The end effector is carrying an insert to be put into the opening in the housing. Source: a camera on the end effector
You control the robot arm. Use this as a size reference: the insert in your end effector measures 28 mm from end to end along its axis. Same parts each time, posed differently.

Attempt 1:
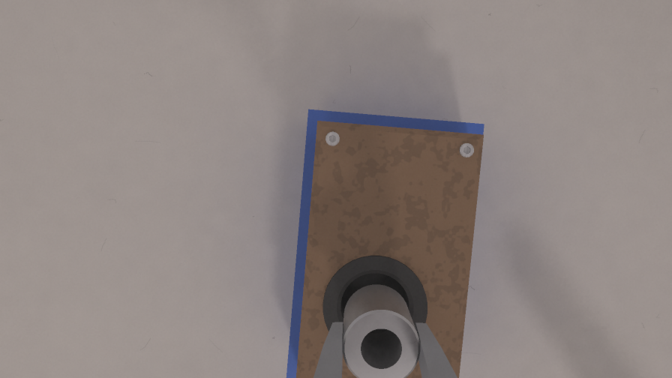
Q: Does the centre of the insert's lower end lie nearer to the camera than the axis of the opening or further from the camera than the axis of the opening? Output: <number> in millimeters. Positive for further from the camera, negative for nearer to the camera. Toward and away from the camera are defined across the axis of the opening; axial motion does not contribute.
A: 0.0
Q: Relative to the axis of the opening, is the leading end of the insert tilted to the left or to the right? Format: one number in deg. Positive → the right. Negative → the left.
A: 0
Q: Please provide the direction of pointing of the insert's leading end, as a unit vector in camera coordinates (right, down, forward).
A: [0.03, -0.06, 1.00]

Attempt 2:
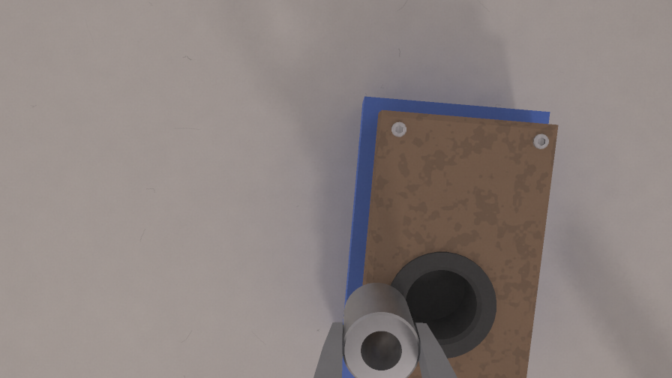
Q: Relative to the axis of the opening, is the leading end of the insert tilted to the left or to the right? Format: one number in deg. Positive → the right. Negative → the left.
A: 0
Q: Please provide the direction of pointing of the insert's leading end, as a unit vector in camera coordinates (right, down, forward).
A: [0.03, -0.10, 0.99]

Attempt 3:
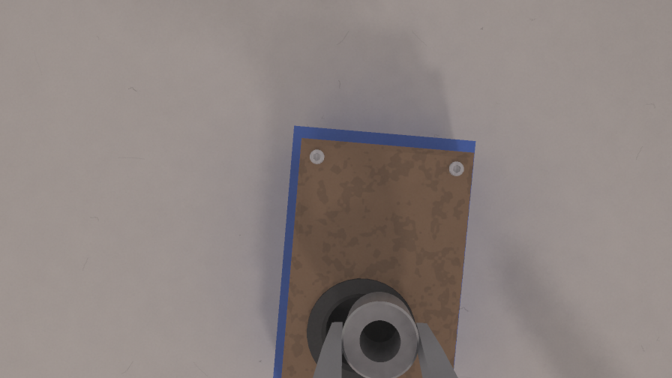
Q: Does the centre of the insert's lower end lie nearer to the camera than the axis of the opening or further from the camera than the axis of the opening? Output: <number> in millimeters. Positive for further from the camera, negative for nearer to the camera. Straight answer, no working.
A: -2.6
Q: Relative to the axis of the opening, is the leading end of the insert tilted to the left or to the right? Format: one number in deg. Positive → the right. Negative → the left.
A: 2
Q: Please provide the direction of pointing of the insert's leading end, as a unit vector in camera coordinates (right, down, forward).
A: [0.07, 0.10, 0.99]

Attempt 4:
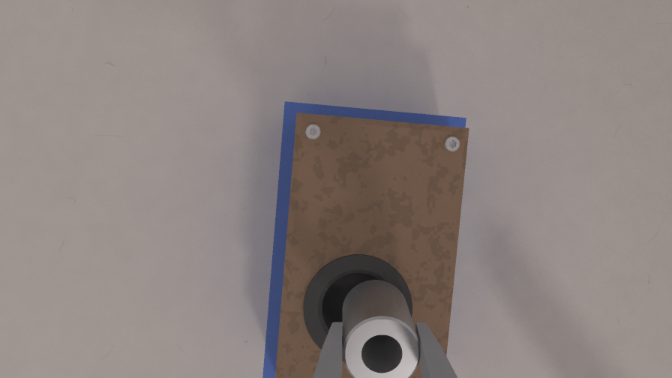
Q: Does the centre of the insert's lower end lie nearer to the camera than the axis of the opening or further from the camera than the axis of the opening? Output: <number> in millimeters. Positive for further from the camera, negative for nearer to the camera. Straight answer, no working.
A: 1.7
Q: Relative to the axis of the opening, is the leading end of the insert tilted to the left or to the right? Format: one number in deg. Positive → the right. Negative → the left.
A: 5
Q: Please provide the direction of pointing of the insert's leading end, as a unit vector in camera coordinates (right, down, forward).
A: [0.01, -0.17, 0.99]

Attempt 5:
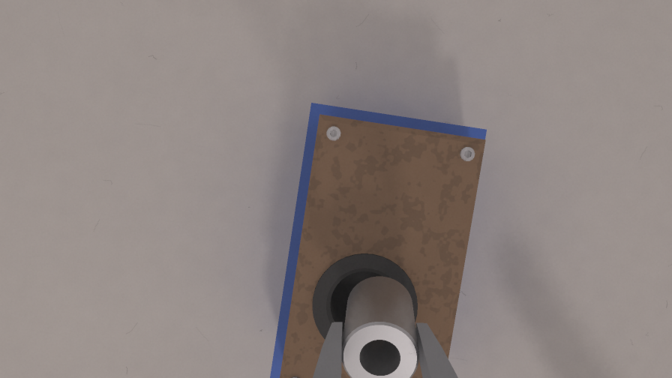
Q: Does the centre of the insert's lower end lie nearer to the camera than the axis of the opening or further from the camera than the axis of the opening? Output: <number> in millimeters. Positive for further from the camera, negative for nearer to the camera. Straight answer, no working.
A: -1.8
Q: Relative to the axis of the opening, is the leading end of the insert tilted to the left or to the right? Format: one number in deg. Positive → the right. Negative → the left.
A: 4
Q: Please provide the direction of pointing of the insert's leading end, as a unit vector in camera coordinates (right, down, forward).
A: [0.08, -0.26, 0.96]

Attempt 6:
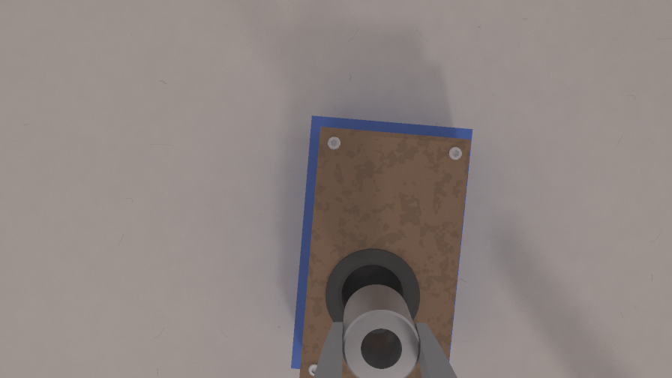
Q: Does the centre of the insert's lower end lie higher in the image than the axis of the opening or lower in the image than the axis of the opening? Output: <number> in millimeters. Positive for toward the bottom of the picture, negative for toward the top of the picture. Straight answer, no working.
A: -0.9
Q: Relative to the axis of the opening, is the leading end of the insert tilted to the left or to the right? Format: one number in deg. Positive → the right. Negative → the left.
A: 0
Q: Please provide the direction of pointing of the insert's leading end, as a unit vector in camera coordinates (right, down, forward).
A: [0.03, -0.06, 1.00]

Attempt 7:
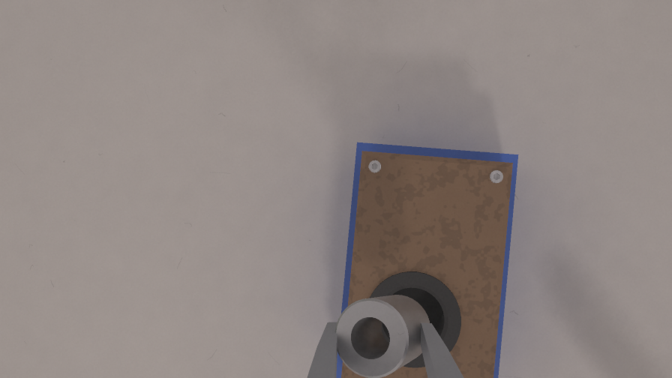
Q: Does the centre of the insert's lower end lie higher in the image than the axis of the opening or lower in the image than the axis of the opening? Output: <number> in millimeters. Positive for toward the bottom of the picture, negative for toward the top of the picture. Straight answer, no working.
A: -3.6
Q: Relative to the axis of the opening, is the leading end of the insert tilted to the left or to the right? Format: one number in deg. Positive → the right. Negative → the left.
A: 12
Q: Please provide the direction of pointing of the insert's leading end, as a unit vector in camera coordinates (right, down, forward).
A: [0.36, 0.15, 0.92]

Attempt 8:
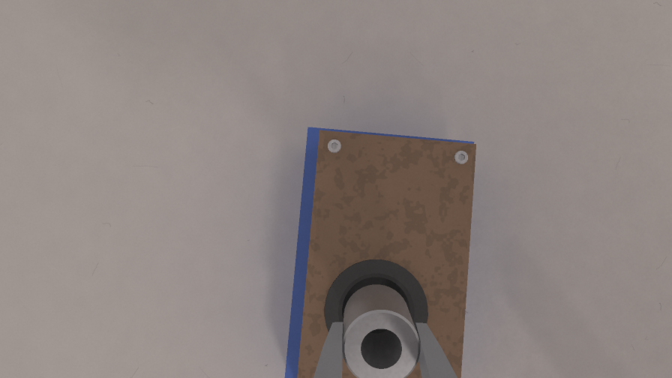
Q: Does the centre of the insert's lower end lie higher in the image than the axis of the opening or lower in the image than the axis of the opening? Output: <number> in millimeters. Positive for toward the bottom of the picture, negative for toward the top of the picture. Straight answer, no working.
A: -0.1
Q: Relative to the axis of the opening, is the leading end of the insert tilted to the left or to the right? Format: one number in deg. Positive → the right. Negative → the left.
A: 3
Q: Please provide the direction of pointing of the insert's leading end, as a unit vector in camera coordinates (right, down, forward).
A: [0.03, -0.06, 1.00]
